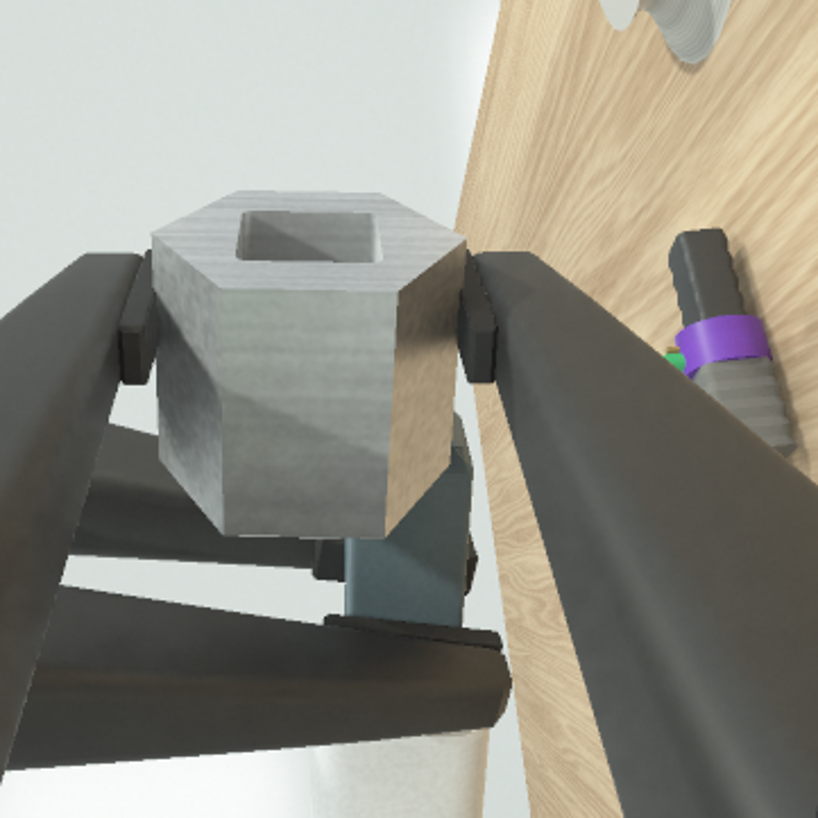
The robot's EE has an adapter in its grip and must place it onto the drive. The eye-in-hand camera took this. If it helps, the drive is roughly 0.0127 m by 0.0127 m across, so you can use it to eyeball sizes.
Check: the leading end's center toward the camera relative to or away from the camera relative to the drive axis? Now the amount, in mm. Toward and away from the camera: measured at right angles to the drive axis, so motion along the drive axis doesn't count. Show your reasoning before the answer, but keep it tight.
Leading end at (304, 464), drive at (409, 425)
Gap along the axis ≈ 0.3 mm
Pushed straight on, it lands at (304, 467)
Its miss has a component of 45.6 px toward the camera
Scale that way ≈ 4.92 px/mm
Offset = 45.6 / 4.92 = 9.3 mm
So: toward, 9.3 mm
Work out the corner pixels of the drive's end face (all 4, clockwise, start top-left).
(359, 401), (452, 402), (464, 450), (363, 450)
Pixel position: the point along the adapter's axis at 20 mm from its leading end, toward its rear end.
(308, 282)
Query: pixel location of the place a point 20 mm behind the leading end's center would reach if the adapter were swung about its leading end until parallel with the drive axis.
(305, 282)
